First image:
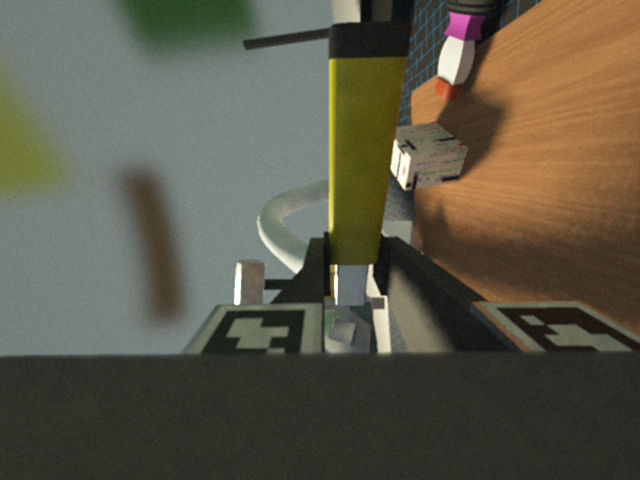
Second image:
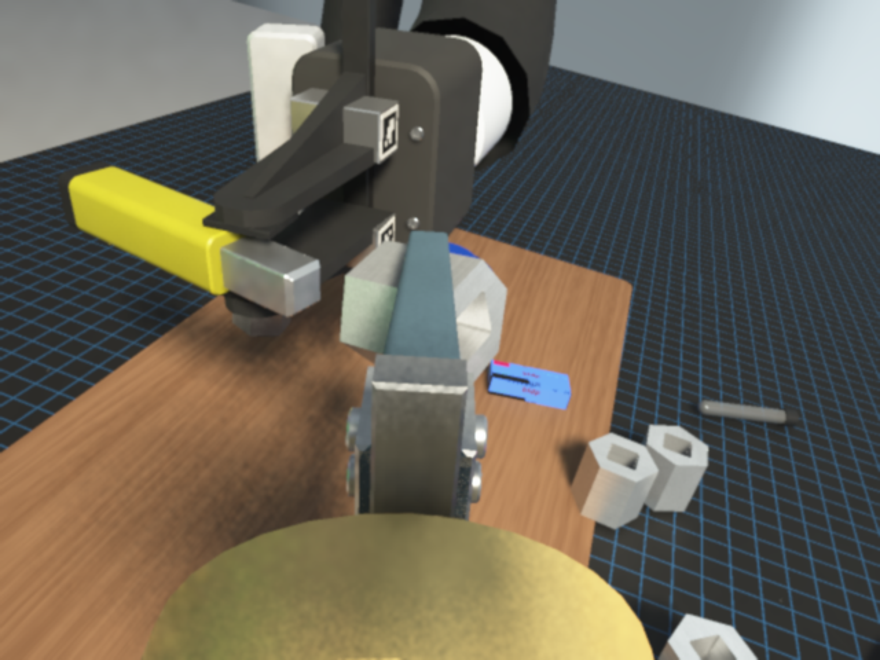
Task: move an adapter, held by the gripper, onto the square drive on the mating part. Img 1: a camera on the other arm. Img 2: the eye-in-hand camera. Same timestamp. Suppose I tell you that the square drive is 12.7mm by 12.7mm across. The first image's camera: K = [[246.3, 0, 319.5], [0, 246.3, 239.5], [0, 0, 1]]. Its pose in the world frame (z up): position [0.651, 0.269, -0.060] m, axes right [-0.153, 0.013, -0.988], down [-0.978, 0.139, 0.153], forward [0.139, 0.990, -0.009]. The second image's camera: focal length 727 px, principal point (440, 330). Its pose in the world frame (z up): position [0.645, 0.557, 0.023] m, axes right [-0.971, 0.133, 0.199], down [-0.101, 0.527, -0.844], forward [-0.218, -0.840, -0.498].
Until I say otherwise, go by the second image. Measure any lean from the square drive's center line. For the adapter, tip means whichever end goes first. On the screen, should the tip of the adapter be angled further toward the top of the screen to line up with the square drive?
Yes
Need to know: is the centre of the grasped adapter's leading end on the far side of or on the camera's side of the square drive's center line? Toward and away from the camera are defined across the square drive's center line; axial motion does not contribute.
Far side
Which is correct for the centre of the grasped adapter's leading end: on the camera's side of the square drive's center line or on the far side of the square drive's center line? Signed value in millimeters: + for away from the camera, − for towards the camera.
2
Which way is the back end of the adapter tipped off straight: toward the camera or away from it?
The back end is tipped toward the camera.
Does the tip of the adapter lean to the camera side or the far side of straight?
It leans to the far side, by 4°.
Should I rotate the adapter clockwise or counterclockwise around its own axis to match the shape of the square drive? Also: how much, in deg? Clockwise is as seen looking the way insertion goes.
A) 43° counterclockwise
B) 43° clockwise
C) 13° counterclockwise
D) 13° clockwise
D
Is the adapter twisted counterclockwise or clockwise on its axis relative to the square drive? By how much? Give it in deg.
Counterclockwise, 13°
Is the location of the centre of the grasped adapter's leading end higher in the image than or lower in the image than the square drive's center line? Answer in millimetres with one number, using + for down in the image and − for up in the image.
-4
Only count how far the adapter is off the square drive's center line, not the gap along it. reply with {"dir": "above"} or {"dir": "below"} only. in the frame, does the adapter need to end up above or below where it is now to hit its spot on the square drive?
{"dir": "below"}
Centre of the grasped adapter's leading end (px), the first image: (343, 331)
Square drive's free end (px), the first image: (348, 297)
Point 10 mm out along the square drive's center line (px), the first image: (348, 311)
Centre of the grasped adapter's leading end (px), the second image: (378, 302)
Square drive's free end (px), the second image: (307, 290)
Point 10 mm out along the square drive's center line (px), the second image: (335, 303)
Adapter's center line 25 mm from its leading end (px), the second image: (461, 324)
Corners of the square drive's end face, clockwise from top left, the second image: (291, 279), (320, 265), (321, 300), (293, 315)
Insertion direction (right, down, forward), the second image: [-0.82, -0.35, 0.46]
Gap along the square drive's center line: 21 mm
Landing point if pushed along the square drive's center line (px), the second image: (317, 277)
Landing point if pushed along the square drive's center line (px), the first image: (344, 304)
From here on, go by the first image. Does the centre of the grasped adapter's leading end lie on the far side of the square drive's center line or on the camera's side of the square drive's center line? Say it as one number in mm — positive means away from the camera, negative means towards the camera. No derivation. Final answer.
-4
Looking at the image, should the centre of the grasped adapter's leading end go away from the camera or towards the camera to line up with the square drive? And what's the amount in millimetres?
Away, 4 mm
